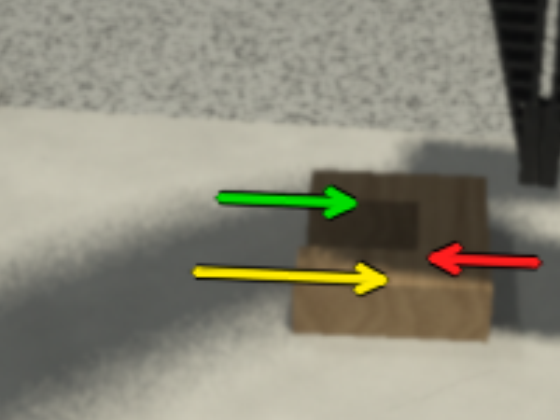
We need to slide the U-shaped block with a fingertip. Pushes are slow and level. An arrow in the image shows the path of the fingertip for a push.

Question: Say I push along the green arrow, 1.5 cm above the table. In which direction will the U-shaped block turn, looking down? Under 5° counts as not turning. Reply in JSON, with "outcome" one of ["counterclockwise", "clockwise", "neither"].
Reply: {"outcome": "clockwise"}
